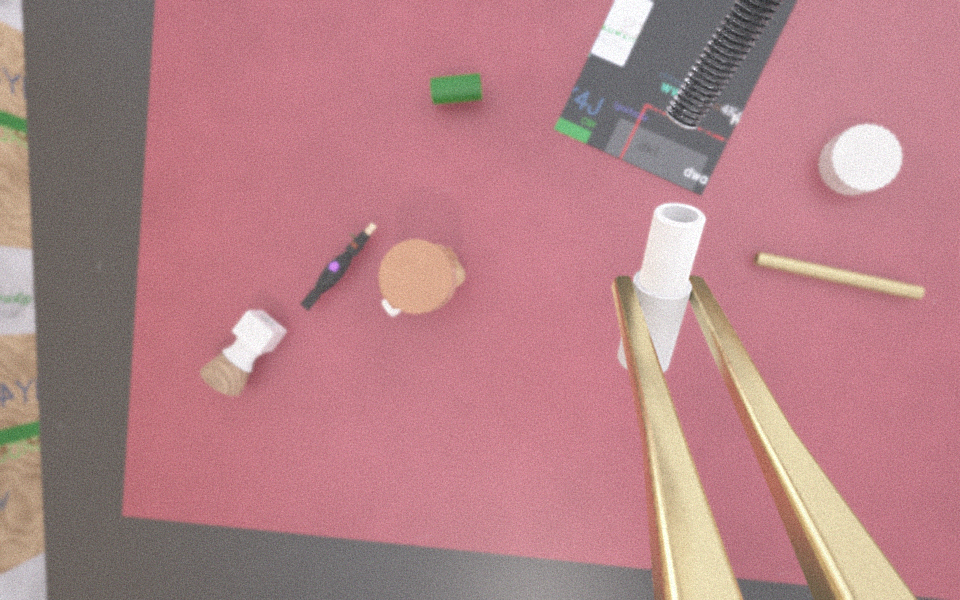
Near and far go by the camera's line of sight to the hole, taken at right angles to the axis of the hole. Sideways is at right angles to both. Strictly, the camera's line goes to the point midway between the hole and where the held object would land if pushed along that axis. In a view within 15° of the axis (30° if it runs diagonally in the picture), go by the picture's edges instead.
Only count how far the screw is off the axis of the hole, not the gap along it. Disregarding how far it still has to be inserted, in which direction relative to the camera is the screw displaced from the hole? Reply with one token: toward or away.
toward

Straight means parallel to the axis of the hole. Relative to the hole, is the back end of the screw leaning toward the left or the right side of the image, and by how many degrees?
Toward the right side, 21 degrees

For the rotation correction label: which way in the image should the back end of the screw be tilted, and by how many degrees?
Left, 21°

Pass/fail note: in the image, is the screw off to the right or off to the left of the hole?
Off to the left
